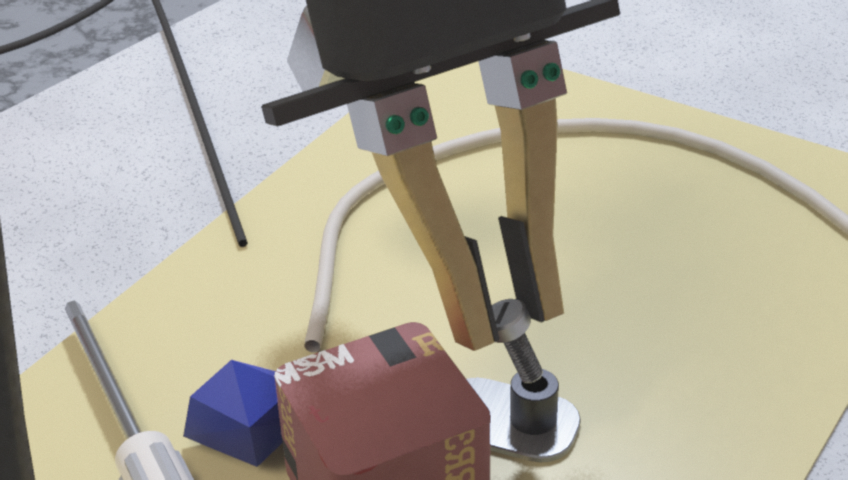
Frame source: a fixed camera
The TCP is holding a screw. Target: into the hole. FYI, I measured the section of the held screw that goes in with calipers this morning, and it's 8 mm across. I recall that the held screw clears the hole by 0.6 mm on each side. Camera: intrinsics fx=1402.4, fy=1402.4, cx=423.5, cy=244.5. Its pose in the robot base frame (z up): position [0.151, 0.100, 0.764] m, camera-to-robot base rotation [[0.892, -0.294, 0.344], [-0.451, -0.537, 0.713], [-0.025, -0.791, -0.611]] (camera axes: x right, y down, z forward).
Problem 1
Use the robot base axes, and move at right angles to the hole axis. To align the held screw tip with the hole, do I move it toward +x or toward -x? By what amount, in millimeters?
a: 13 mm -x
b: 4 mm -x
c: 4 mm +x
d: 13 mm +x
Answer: c
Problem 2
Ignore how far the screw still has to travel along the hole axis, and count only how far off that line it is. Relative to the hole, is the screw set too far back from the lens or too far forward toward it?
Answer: Too far forward toward the lens, 6 mm.
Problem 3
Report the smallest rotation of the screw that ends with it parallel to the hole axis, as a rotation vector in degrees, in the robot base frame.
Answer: [12, 17, 0]
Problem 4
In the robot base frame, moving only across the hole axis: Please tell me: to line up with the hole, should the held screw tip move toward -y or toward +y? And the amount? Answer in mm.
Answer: +y, 5 mm
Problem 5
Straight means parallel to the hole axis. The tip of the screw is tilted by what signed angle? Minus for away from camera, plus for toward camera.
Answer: +1.6°
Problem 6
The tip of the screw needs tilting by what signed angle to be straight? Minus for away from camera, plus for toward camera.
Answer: -1.6°
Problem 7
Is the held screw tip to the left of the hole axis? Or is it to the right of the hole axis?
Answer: Left
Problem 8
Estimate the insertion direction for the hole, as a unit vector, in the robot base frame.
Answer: [0.00, 0.00, -1.00]
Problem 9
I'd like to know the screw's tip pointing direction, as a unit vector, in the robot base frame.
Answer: [0.30, -0.21, -0.93]
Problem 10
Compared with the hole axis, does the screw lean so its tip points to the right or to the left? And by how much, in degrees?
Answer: Right, 21.4 deg
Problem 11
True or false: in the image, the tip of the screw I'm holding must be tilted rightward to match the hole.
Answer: False
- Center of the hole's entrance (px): (534, 383)
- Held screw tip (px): (532, 374)
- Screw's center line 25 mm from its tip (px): (504, 318)
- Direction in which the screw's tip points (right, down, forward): [0.38, 0.76, 0.52]
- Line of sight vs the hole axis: 46.7 deg
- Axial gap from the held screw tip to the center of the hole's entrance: 9 mm
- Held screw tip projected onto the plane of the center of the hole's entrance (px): (531, 395)
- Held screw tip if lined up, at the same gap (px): (535, 362)
